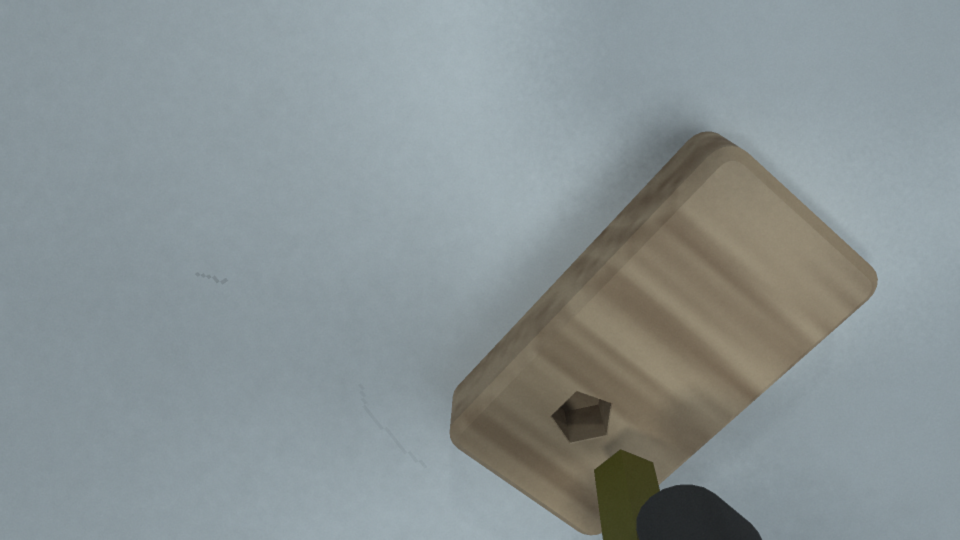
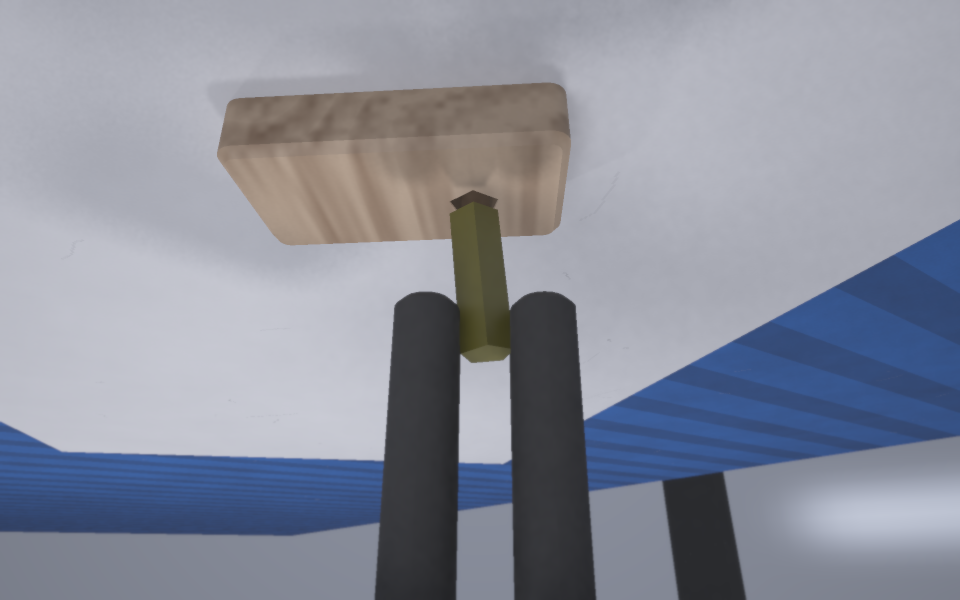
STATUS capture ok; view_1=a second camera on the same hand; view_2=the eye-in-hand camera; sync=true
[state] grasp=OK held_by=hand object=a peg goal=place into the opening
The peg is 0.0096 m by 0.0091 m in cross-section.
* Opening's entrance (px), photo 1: [583, 418]
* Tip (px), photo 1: [624, 473]
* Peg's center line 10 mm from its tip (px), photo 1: [632, 518]
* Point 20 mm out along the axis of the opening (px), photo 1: [600, 496]
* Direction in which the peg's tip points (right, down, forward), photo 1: [0.06, -0.42, 0.91]
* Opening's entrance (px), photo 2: [474, 205]
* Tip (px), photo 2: [473, 215]
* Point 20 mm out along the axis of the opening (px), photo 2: [475, 288]
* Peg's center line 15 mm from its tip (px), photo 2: [480, 283]
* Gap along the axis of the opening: 0.008 m
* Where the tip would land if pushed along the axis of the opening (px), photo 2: [473, 183]
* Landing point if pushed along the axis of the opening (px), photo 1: [616, 444]
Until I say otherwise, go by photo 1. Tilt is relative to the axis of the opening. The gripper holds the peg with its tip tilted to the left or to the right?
The tip is tilted to the right.
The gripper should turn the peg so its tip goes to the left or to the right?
So the tip goes to the left.
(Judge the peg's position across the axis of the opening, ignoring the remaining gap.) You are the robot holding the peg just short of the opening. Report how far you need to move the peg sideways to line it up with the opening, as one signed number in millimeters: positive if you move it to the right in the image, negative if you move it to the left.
-4 mm
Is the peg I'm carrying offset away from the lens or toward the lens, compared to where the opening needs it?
It's offset away from the lens.
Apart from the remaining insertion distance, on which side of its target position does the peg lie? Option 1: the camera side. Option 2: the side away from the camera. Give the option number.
2
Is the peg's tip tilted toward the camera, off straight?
Yes.
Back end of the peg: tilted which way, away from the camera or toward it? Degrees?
Away from the camera, 2.3°
